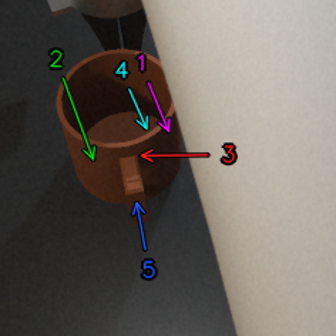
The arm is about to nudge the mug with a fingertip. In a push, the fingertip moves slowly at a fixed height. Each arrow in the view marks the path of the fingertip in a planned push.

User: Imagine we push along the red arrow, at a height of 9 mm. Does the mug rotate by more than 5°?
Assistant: No
